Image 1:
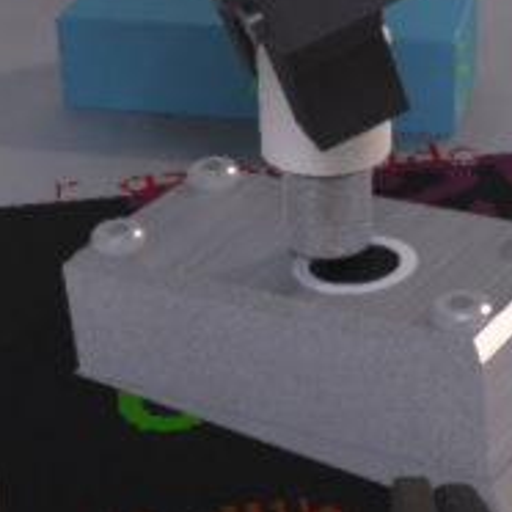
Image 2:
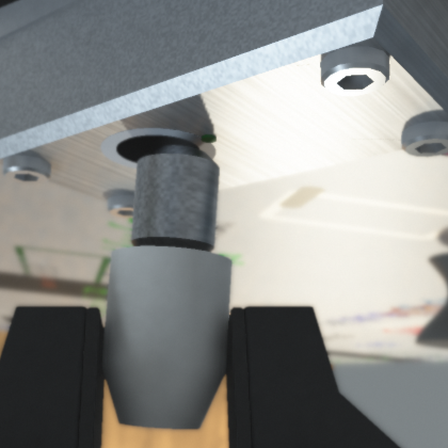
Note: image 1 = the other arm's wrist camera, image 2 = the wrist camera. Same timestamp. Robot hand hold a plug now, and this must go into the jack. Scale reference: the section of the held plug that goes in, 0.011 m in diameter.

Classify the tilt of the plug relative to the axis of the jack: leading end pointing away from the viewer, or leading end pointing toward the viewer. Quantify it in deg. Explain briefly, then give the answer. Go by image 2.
If it were straight, the plug would be seen about 69° from end-on
It's seen about 72° from end-on
Its back end leans 72 - 69 = 3° away from the viewer, so its leading end points toward the viewer
So: Toward, 3°

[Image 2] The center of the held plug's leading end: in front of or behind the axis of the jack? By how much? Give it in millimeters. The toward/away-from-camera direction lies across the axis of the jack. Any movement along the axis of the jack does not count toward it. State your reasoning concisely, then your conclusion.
Image 2: leading end at (179, 154), jack at (158, 151)
Image 1: leading end at (328, 249), jack at (354, 263)
Let g be the gap along the axis, d the offset away from image 2's camera, and s the offset to the right in image 2
s ≈ 2.8 mm
In image 2 it looks 0.4 mm out along the axis: 0.93 g + 0.37 d - 0.01 s = 0.4
In image 1 it looks -3.1 mm across the axis (right is positive): 0.97 d - 0.26 s = -3.1
Solving: g = 1.4 mm, d = -2.4 mm
So: In front, 2.4 mm

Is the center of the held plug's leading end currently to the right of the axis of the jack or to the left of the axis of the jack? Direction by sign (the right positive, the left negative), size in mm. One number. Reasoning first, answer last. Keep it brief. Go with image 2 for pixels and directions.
Leading end at (179, 154), jack at (158, 151)
Gap along the axis ≈ 1.4 mm
Pushed straight in, it lands at (179, 145)
Its miss has a component of 20.9 px to the right
Scale that way ≈ 7.39 px/mm
Offset = 20.9 / 7.39 = 2.8 mm
So: +2.8

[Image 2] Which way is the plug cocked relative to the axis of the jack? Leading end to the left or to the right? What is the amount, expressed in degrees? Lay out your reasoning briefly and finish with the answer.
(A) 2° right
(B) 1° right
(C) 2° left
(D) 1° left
Leading end at (179, 154)
30 mm back along its center line: (162, 382)
If it were straight, that would be at (172, 382)
The difference has a component of 9.5 px to the left
At about 8.0 px/mm, that's 9.5 / 8.0 = 1.2 mm
Its back end leans asin(1.2 / 30) = 2° that way, so its leading end points to the right
So: A
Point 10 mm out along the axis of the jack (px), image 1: (347, 191)
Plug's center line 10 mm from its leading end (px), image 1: (326, 177)
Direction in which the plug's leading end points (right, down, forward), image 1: [0.03, 0.89, 0.45]
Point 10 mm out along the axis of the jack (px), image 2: (155, 221)
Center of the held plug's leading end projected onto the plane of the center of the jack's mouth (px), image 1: (329, 258)

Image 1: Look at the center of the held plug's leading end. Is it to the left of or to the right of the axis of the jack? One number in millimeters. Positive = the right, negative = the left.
-3.1
